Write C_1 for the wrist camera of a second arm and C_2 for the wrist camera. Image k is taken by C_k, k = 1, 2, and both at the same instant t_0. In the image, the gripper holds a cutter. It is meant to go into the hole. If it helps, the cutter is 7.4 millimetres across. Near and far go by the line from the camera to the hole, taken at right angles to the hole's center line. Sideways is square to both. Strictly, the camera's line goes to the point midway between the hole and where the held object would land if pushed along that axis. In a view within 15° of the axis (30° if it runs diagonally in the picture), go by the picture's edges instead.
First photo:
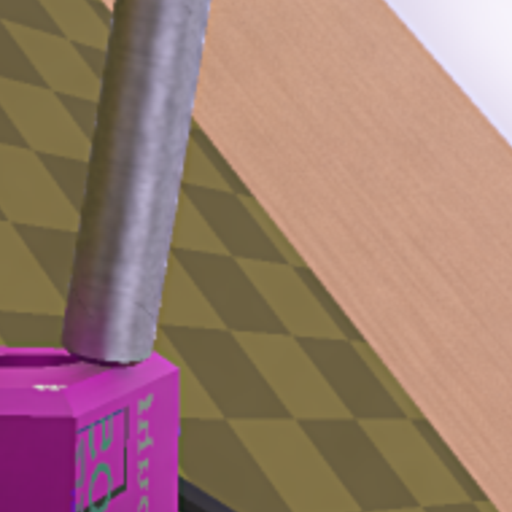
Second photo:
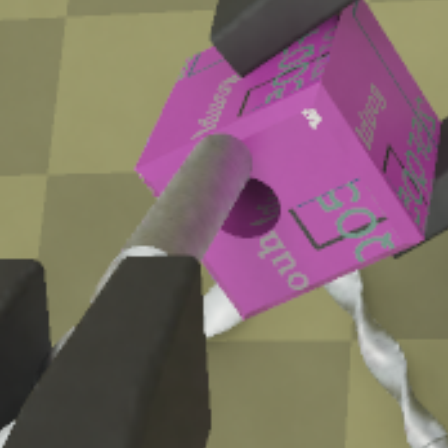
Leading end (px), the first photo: (104, 355)
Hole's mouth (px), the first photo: (28, 360)
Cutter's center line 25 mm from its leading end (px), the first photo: (153, 57)
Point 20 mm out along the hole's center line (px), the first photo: (29, 121)
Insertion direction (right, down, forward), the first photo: [-0.01, 1.00, 0.05]
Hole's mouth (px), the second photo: (244, 207)
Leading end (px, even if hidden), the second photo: (222, 161)
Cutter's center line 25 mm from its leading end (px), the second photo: (174, 236)
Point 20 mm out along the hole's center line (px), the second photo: (210, 306)
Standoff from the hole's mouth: 0.8 mm
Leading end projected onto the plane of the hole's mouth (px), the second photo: (224, 157)
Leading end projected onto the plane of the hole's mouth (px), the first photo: (104, 365)
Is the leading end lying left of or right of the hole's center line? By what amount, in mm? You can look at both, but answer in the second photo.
Left, 4.3 mm
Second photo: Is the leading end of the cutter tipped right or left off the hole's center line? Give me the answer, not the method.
Right
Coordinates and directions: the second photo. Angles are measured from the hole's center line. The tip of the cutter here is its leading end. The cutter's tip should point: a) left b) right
a
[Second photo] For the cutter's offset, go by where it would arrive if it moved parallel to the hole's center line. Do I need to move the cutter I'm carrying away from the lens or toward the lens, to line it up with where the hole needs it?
I need to move it away from the lens.
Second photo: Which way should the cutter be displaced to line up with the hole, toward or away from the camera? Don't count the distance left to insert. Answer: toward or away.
away
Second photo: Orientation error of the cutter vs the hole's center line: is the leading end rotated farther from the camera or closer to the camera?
Farther
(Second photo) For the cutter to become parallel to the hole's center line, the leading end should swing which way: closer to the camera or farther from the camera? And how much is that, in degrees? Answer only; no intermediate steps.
Closer, 12°
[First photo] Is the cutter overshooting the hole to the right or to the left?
right
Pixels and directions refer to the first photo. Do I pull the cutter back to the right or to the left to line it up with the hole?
left
